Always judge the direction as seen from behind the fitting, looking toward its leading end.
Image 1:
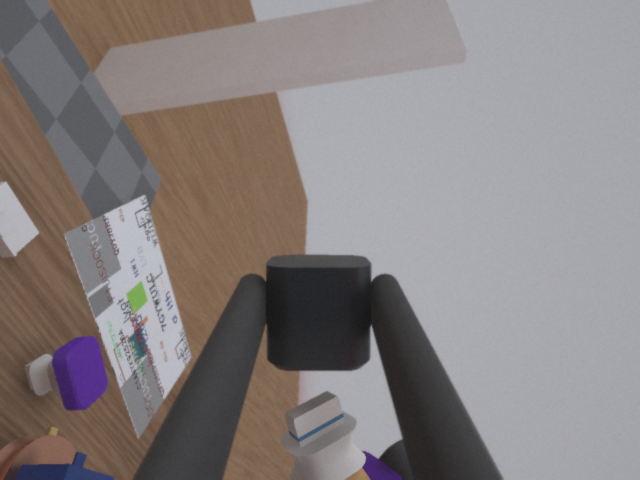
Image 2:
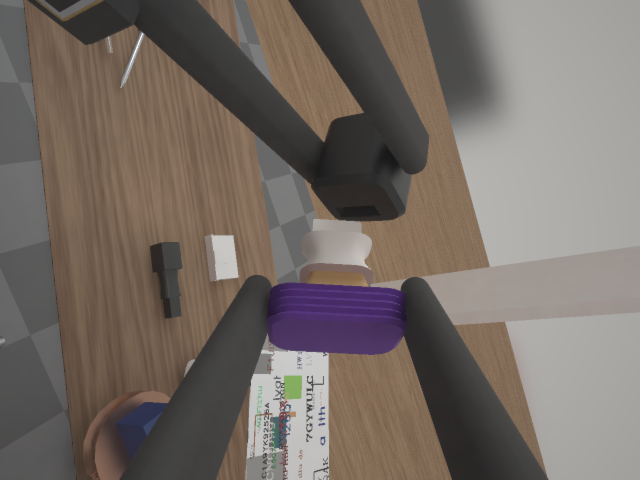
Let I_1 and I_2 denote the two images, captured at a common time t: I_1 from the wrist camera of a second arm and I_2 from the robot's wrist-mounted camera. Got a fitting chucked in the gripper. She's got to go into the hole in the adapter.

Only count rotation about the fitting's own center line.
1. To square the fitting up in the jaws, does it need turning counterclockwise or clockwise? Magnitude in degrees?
counterclockwise, 5.0 degrees
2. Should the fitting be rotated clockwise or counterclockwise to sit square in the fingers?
counterclockwise
